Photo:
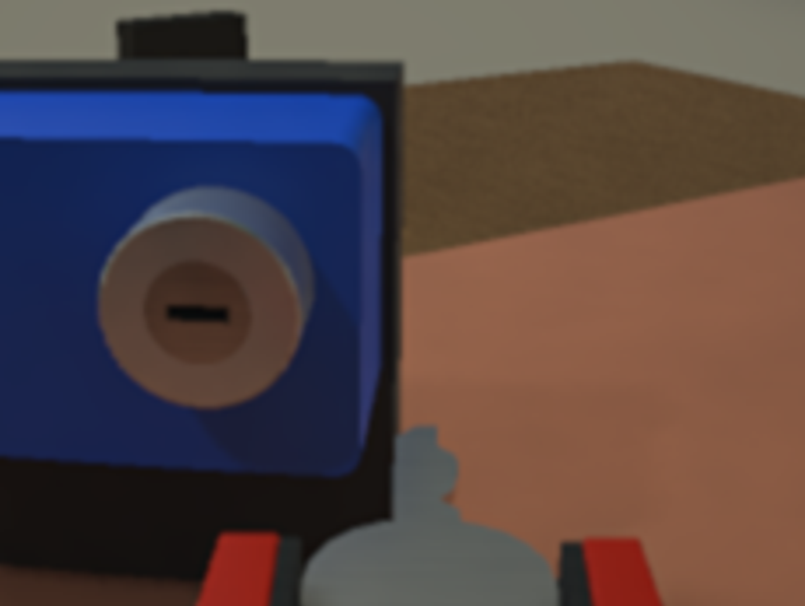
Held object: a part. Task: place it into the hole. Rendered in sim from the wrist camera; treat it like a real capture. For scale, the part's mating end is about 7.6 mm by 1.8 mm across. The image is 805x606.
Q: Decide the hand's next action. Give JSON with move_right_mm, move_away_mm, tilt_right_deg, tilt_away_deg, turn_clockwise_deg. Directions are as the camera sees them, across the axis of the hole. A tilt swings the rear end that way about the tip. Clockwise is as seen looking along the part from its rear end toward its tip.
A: {"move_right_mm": -31.3, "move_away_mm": -3.3, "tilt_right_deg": -5, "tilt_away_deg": -4, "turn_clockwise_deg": 0}

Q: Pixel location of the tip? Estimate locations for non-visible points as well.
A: (426, 431)

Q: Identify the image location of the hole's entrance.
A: (197, 313)

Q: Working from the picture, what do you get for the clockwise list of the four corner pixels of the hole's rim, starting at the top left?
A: (165, 303), (228, 306), (229, 323), (166, 320)

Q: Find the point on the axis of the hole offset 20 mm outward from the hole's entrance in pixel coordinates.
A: (160, 373)

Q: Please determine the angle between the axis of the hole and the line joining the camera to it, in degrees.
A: 23 degrees

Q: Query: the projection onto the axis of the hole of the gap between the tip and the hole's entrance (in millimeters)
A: 4 mm

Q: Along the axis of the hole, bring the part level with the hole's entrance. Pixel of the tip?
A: (428, 417)
